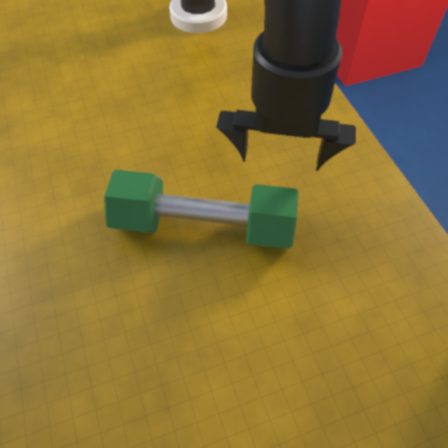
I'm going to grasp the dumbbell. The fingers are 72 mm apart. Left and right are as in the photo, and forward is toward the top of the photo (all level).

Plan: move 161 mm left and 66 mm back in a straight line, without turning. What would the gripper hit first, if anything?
Nothing
